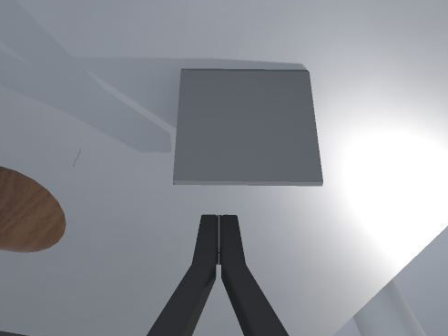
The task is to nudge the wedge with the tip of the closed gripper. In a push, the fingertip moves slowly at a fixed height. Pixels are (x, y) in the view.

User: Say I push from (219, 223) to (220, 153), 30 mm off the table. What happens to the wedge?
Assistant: It slides, and turns clockwise by about 15° (seen from above).

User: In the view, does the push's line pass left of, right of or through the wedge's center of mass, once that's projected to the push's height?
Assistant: Left of it

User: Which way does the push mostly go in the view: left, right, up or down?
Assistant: up
